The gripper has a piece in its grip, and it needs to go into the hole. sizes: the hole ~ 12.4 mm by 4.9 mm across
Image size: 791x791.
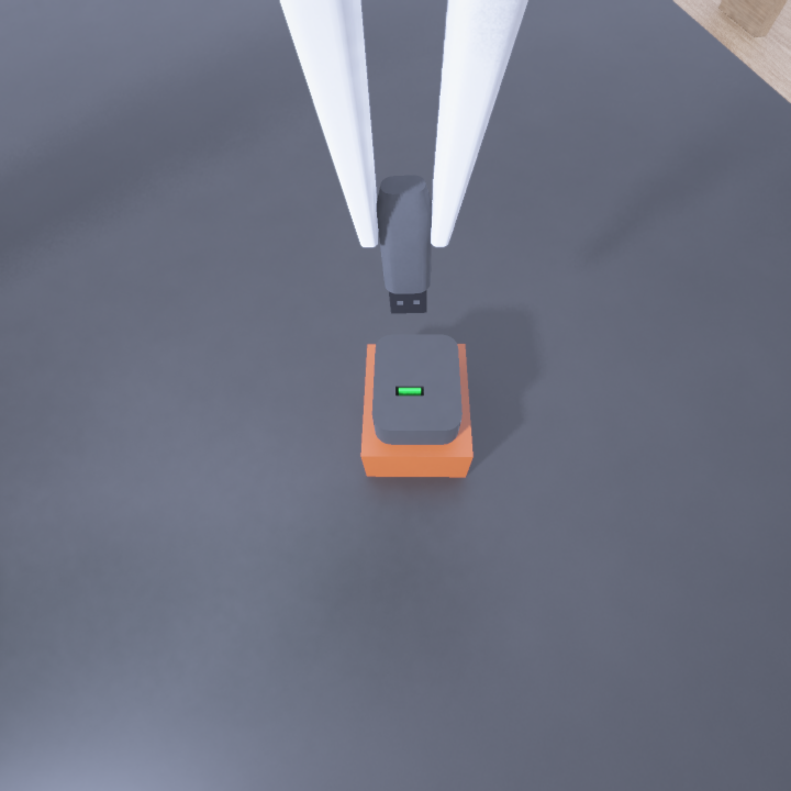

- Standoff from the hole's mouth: 49.3 mm
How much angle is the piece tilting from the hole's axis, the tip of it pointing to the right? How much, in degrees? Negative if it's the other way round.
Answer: 1
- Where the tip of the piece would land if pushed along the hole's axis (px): [409, 381]
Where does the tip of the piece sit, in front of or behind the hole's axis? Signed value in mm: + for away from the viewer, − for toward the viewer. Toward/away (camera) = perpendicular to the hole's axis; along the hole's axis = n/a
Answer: 4.8
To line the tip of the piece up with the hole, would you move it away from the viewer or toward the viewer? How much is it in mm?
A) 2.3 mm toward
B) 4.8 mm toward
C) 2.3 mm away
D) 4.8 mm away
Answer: B
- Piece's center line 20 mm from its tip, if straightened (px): [408, 264]
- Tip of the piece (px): [408, 308]
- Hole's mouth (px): [409, 390]
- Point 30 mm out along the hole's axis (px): [409, 352]
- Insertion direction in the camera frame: [0.03, 0.47, 0.88]
